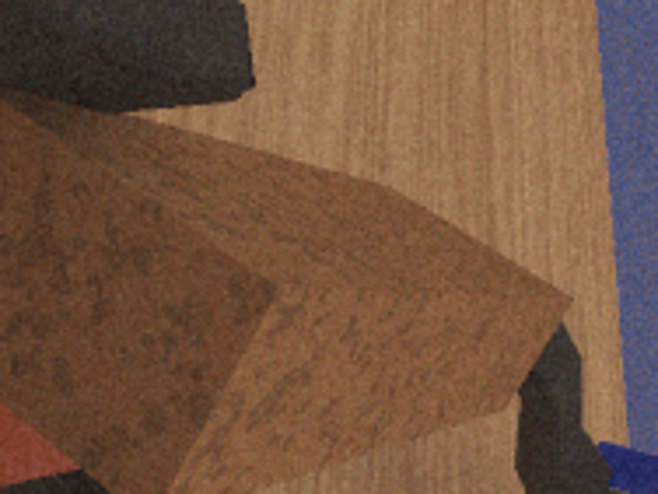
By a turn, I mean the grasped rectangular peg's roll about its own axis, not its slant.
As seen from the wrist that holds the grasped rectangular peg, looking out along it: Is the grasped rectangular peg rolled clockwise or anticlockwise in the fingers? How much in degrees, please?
32 deg clockwise
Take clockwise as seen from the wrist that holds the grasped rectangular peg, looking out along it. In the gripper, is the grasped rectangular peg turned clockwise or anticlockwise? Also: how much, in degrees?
32 deg clockwise
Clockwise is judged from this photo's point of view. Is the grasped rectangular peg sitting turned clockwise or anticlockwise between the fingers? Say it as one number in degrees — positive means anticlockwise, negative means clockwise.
-32
